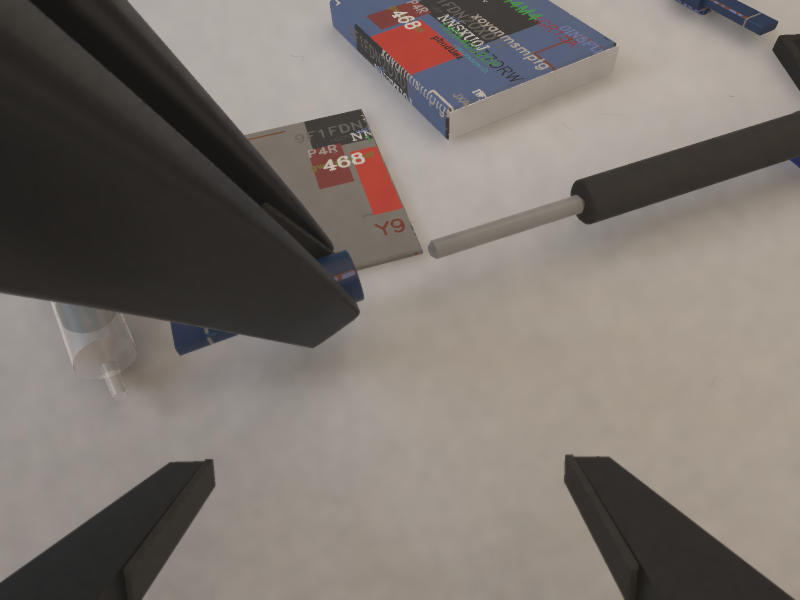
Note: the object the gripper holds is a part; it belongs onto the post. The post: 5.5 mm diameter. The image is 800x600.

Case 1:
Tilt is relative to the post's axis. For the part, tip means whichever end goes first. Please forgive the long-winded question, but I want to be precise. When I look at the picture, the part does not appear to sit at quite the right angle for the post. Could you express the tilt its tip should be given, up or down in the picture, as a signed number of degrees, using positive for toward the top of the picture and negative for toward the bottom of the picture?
-2°
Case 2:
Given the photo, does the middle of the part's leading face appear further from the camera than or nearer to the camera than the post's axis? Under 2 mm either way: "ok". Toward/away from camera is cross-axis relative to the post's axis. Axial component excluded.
Nearer
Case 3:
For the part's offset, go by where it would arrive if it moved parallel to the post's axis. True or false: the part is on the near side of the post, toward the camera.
True
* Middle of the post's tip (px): x=429, y=251
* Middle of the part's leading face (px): x=355, y=274
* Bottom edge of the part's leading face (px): x=364, y=299
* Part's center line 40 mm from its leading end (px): x=206, y=327
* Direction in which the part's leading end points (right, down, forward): [0.93, -0.34, 0.15]
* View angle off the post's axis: 76°
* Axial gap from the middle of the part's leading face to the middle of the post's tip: 22.4 mm
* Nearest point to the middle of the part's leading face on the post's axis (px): x=353, y=275
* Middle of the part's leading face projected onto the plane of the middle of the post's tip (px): x=434, y=249
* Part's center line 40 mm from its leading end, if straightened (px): x=204, y=322
